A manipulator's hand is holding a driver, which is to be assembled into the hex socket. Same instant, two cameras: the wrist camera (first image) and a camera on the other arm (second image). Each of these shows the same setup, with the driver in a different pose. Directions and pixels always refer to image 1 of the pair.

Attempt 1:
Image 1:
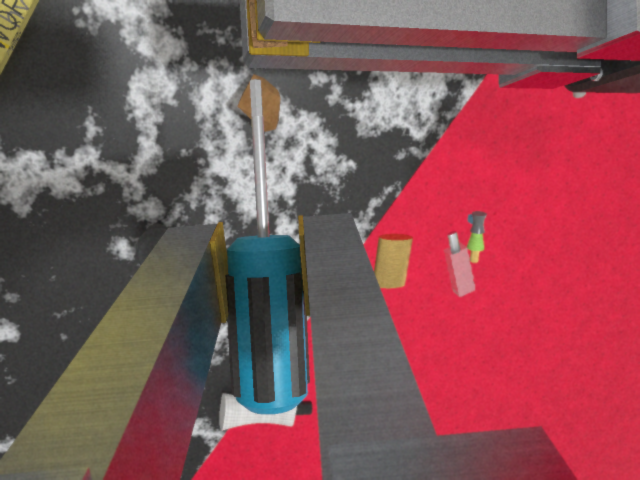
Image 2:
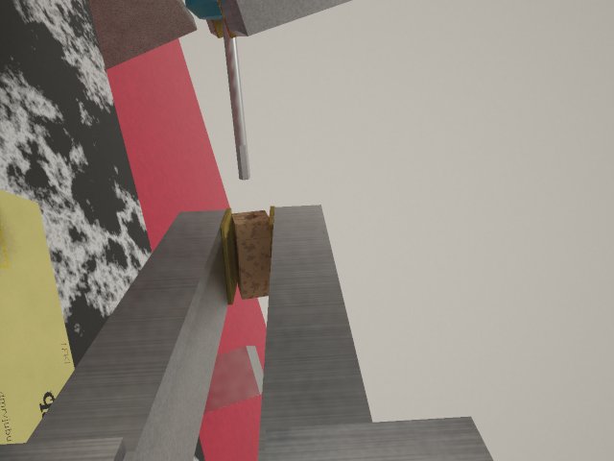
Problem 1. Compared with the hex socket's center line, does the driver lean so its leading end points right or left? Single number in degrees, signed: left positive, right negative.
-2
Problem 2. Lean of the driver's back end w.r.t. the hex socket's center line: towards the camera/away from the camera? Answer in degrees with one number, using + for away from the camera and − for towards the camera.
1

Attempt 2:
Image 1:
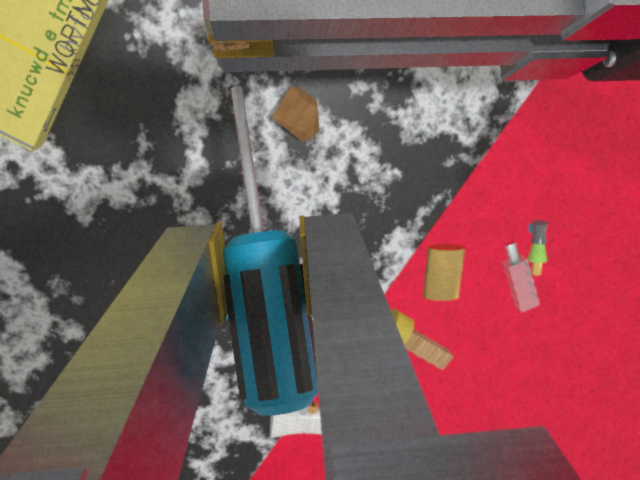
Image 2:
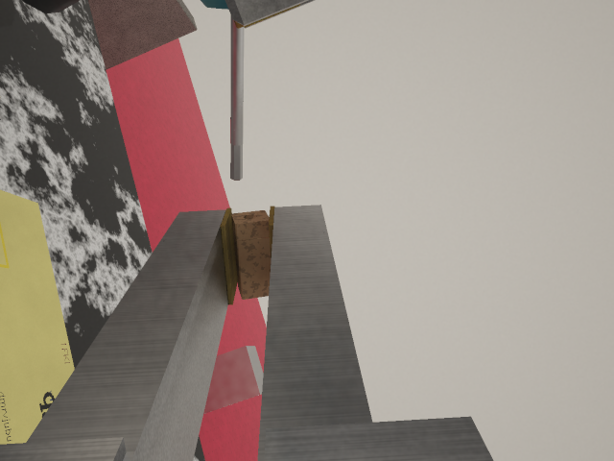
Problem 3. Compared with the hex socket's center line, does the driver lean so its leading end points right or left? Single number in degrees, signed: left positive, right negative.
3
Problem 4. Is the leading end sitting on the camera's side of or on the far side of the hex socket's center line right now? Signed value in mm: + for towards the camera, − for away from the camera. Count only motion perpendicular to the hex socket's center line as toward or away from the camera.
-2.9
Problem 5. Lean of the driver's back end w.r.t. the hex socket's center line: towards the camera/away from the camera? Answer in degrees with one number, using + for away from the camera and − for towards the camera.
-6

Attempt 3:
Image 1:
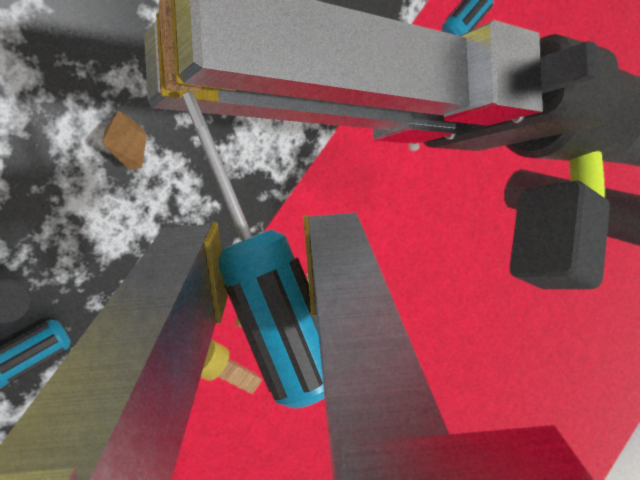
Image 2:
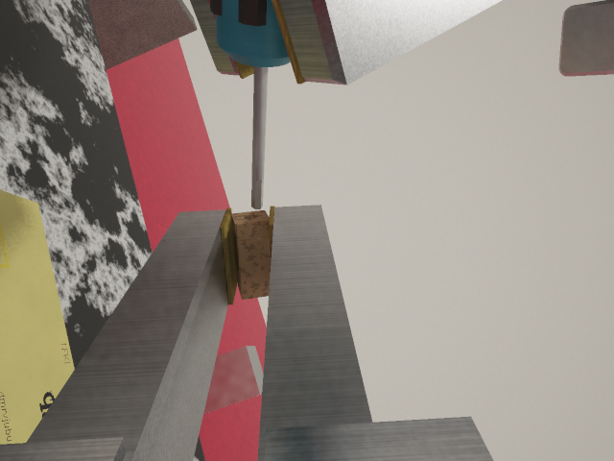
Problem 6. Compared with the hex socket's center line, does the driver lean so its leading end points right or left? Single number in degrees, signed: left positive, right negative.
18
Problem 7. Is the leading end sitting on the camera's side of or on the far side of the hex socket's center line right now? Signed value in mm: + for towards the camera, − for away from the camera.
2.1
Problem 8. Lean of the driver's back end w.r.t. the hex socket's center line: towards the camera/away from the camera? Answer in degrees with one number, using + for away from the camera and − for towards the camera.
0

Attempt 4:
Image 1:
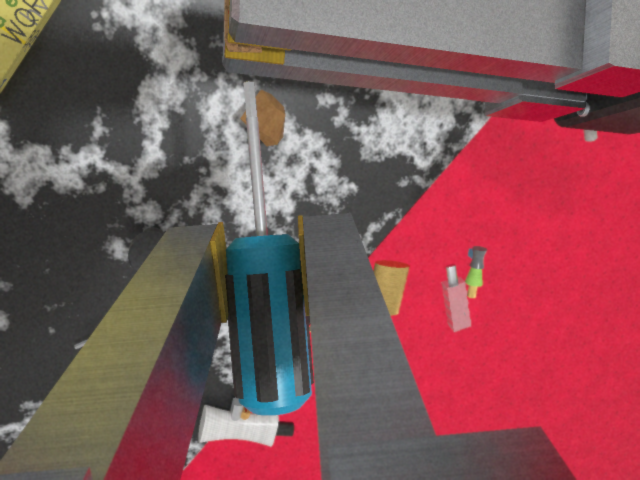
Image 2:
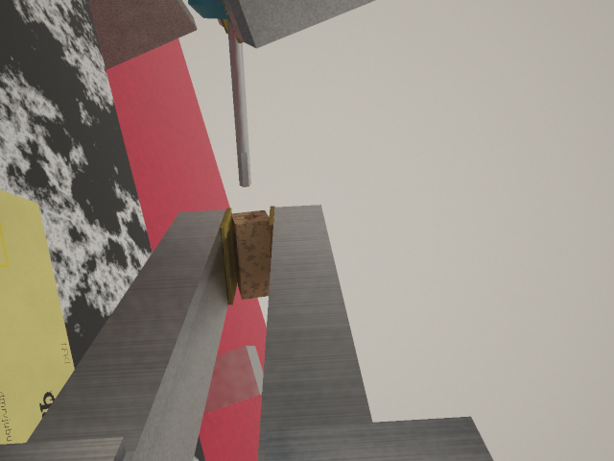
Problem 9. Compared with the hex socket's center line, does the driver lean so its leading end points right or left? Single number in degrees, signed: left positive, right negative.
5
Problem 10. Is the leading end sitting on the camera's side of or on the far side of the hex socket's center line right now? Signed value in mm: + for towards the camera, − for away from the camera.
-0.7

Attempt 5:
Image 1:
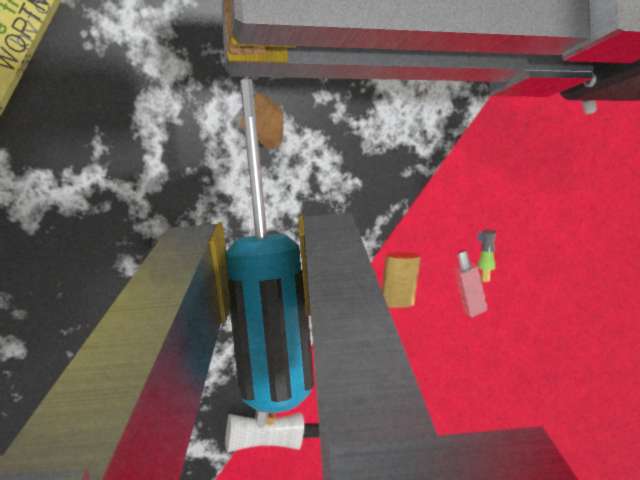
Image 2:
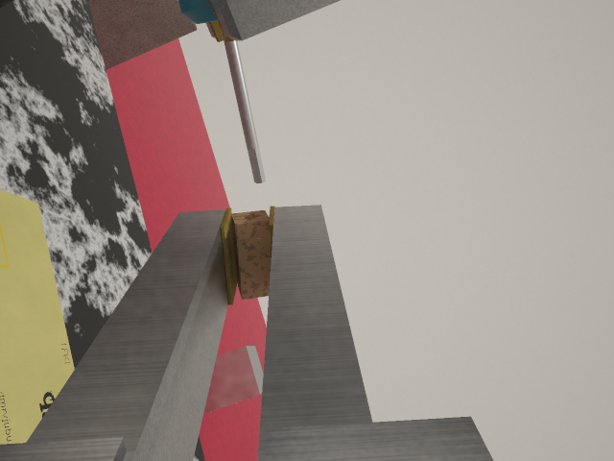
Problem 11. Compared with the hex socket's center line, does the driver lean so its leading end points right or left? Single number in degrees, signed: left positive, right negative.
1
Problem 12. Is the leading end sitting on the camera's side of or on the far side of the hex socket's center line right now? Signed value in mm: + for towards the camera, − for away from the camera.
3.6
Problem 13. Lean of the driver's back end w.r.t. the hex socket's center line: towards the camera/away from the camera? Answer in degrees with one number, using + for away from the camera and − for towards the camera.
8
